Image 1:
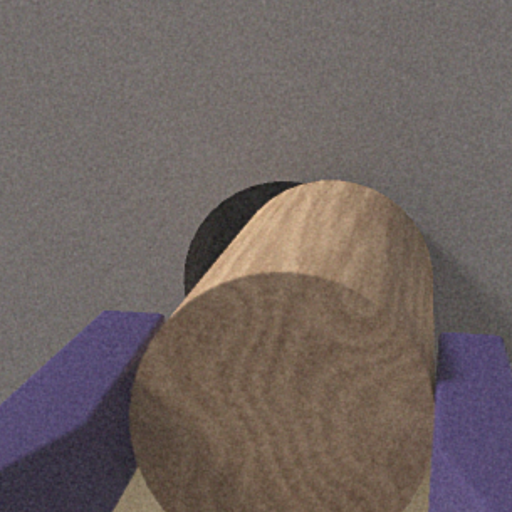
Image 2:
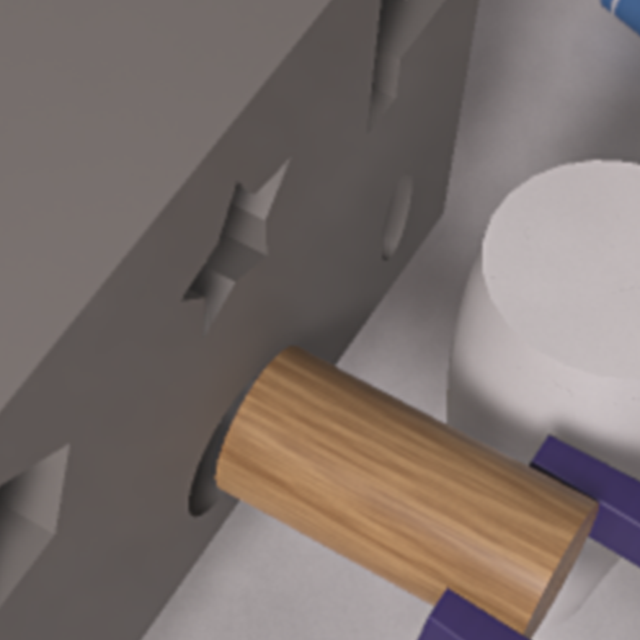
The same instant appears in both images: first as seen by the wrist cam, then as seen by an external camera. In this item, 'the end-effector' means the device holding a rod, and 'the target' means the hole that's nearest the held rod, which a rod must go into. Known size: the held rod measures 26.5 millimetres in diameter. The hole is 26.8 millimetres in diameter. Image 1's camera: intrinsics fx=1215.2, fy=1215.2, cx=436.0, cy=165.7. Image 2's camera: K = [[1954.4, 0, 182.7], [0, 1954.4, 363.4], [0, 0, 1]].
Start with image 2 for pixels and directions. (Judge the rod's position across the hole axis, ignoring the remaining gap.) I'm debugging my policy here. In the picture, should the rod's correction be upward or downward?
Downward

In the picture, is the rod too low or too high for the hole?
It's too high in the picture.

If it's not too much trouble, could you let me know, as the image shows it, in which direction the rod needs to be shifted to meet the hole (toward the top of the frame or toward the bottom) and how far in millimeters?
Toward the bottom of the frame, 5.9 mm

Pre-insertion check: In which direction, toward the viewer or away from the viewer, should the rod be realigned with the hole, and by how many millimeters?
Toward the viewer, 2.2 mm
